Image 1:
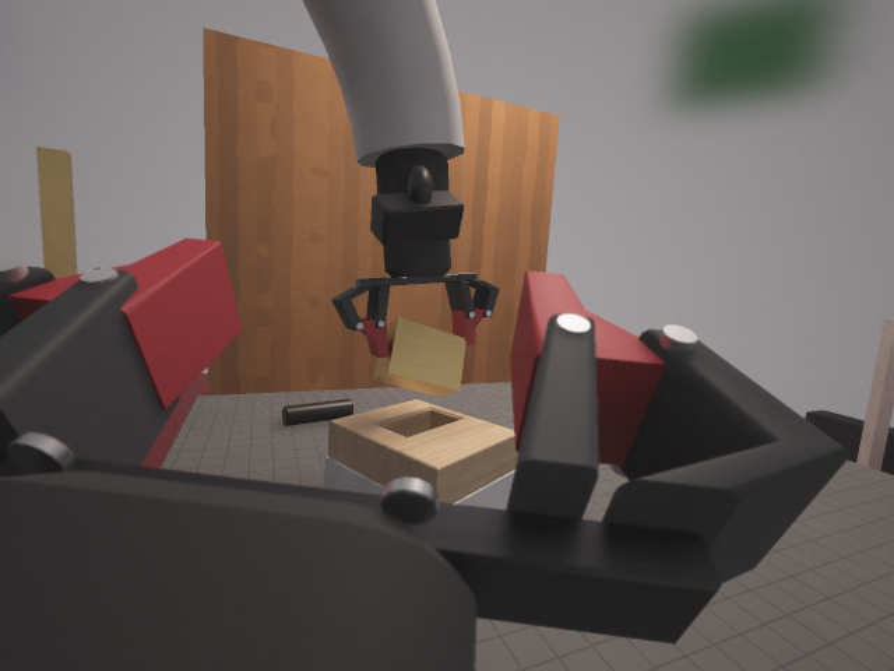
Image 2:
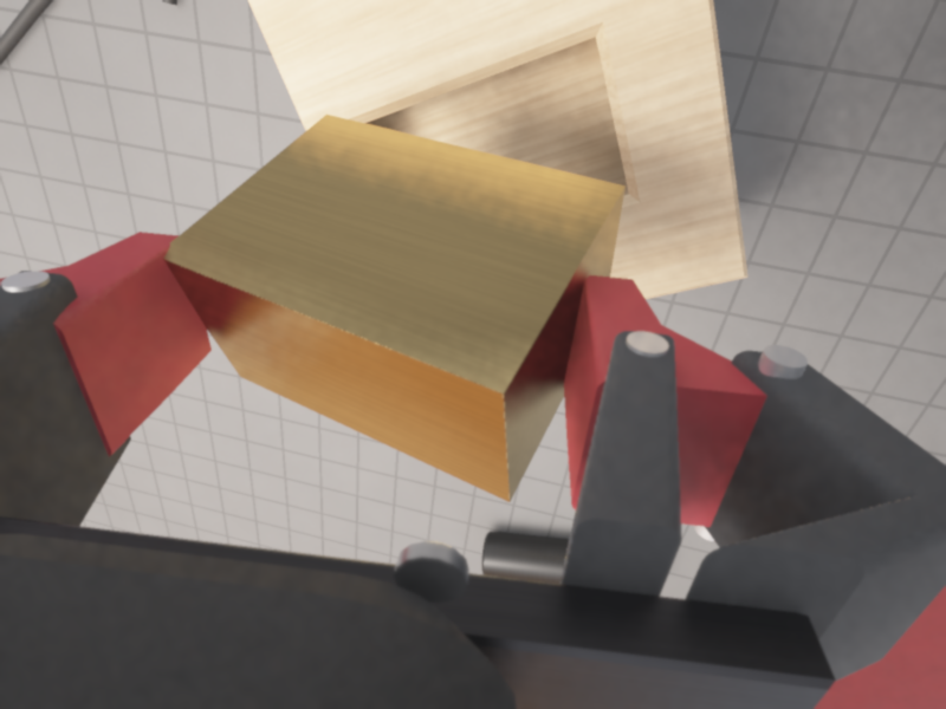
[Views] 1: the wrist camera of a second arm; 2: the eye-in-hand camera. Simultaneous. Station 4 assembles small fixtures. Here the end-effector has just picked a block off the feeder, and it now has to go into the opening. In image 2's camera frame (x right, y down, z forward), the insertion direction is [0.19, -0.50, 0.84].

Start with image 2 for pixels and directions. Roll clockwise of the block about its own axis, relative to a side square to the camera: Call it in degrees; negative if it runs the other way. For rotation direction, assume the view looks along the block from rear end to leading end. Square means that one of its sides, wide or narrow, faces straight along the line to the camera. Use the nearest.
-34
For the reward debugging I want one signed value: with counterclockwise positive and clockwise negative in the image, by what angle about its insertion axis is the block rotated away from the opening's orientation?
-23°
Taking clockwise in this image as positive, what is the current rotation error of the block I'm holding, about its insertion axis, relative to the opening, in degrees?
+23°
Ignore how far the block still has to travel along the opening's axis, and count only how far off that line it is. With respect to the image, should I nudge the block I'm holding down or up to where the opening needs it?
up
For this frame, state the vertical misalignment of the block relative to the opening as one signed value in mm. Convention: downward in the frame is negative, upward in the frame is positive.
-5.4 mm
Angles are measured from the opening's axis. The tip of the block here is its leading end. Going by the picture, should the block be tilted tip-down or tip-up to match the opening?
tip-down
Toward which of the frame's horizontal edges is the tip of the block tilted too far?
Toward the top edge
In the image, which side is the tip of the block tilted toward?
Right
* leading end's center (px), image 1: (416, 385)
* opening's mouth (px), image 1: (420, 420)
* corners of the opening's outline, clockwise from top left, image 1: (375, 423), (431, 407), (462, 417), (407, 435)
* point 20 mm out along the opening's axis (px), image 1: (421, 394)
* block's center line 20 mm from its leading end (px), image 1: (420, 360)
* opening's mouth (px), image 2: (482, 163)
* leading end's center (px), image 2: (468, 219)
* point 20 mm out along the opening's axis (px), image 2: (463, 184)
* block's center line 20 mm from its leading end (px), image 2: (413, 288)
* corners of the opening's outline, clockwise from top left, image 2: (341, 131), (595, 36), (629, 196), (395, 261)
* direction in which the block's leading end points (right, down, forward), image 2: [0.47, -0.72, 0.51]
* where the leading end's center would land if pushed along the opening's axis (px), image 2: (491, 188)
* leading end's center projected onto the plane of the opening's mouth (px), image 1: (414, 418)
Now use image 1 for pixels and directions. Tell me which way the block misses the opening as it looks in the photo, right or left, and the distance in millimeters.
Left, 4.4 millimeters
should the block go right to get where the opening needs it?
yes
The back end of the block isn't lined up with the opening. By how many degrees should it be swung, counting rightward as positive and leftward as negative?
-6°
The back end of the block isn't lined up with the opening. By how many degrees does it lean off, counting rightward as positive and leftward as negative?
+6°
